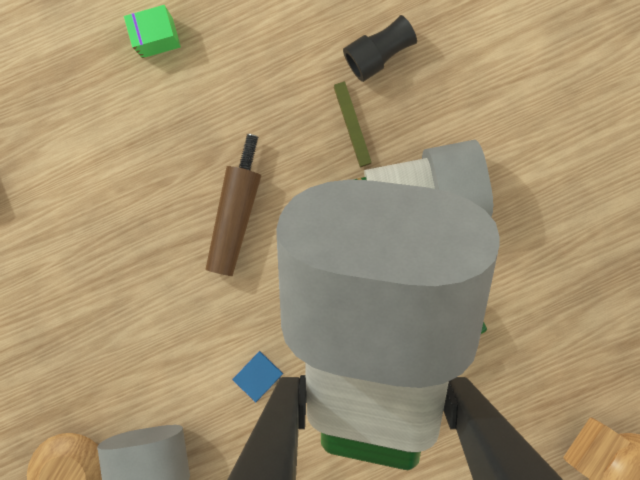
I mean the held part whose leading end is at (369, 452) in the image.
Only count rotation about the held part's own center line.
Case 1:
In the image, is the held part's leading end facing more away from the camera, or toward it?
Away
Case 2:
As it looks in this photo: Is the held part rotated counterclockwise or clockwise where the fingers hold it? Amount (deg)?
14.1 deg clockwise
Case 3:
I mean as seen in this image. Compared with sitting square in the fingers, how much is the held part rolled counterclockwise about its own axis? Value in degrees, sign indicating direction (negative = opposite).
-14.1
